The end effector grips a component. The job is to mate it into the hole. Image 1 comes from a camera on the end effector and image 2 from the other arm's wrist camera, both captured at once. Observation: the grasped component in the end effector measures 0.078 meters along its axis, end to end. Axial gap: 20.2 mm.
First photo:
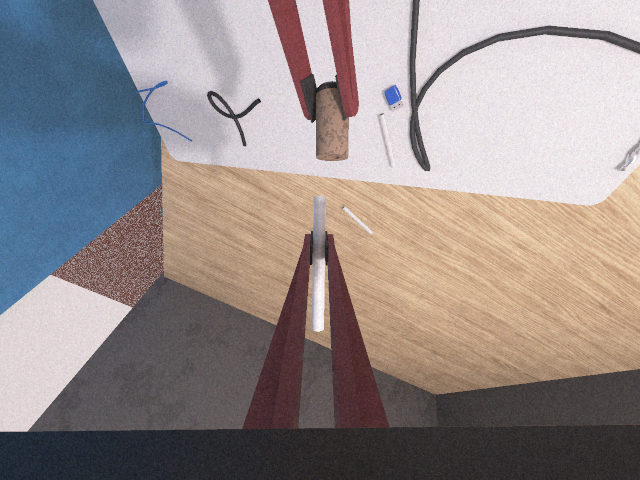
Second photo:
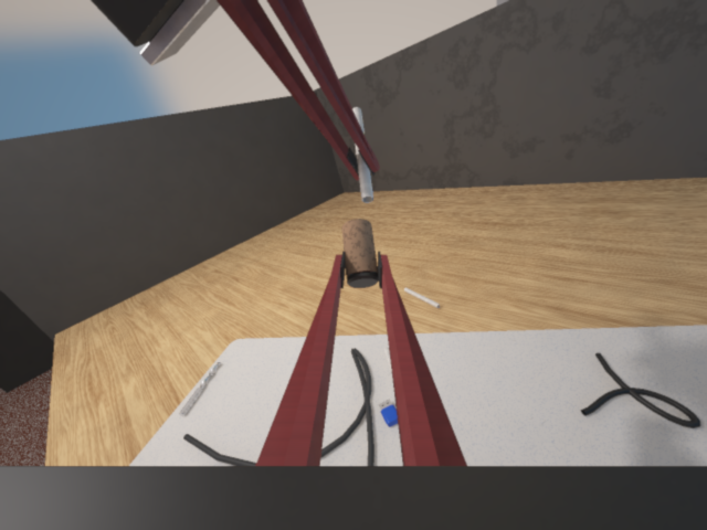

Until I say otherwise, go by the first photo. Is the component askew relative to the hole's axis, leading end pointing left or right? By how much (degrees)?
Right, 1°

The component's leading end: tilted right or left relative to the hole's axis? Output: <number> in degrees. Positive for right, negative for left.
1

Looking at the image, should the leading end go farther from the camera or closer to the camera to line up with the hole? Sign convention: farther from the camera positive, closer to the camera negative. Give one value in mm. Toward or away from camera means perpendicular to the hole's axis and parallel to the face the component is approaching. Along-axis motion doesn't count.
-6

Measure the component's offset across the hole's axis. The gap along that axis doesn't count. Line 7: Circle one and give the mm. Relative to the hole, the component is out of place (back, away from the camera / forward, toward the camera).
Back, away from the camera, 6 mm

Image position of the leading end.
(319, 196)

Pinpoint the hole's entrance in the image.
(332, 157)

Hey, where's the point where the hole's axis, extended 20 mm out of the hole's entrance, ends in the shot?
(331, 195)

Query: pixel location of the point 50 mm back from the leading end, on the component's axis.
(318, 282)

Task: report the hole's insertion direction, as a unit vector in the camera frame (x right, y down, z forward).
[0.01, -0.99, -0.10]

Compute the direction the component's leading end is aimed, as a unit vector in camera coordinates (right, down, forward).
[0.02, -0.99, -0.10]

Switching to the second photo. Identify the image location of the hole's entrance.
(356, 227)

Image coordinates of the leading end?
(367, 199)

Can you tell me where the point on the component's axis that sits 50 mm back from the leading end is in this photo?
(360, 140)

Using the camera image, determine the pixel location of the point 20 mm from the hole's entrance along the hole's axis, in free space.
(353, 199)

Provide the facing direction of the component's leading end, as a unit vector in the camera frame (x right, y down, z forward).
[0.10, 0.91, -0.40]

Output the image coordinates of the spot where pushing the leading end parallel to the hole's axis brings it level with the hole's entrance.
(371, 227)

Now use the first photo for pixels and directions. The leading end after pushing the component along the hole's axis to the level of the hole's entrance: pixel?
(319, 160)

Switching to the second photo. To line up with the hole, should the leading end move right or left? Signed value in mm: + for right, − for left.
-9

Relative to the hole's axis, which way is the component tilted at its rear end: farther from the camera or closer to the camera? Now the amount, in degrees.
0°
